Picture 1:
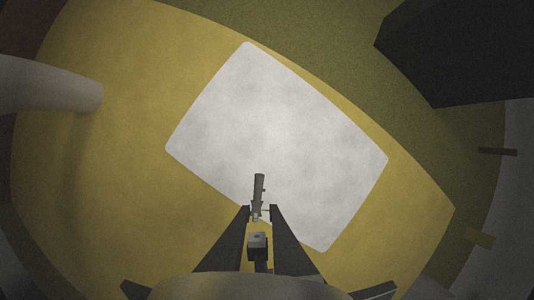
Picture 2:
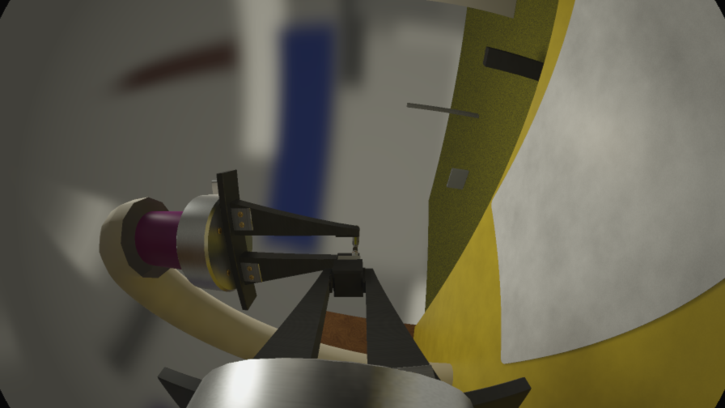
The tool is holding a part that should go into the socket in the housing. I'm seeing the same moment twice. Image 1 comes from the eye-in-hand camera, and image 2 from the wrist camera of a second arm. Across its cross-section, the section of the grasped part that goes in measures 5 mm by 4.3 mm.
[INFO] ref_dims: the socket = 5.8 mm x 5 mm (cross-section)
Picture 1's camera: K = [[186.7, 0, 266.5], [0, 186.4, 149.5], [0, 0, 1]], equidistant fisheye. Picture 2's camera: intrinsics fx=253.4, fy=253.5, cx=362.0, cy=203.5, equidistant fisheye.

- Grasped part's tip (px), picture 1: x=255, y=221
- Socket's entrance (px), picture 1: x=256, y=236
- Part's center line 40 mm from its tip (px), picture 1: x=259, y=177
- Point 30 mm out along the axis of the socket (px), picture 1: x=254, y=206
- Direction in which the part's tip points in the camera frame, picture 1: [-0.11, 0.97, 0.20]
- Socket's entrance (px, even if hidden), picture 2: x=349, y=265
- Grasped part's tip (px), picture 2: x=354, y=257
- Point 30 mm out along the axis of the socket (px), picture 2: x=351, y=247
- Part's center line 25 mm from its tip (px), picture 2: x=355, y=239
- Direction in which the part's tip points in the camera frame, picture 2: [0.00, 0.38, -0.92]
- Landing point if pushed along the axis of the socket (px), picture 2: x=354, y=266
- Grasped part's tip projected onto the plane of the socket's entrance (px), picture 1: x=256, y=234
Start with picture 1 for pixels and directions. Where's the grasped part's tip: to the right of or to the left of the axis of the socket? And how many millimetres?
Left, 0.3 mm
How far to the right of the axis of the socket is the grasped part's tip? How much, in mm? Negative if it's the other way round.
-0.3
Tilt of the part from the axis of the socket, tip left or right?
Left
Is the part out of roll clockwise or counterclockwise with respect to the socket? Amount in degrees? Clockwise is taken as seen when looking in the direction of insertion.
Can't tell exactly from this view: probably between 18 degrees clockwise and 17 degrees counterclockwise. I'd look again from closer, or from another side.
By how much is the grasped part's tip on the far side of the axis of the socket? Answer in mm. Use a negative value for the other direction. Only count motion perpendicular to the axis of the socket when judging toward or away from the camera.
3.1
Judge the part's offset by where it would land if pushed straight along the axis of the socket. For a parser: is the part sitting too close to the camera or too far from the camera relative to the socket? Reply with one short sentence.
It is too far from the camera.
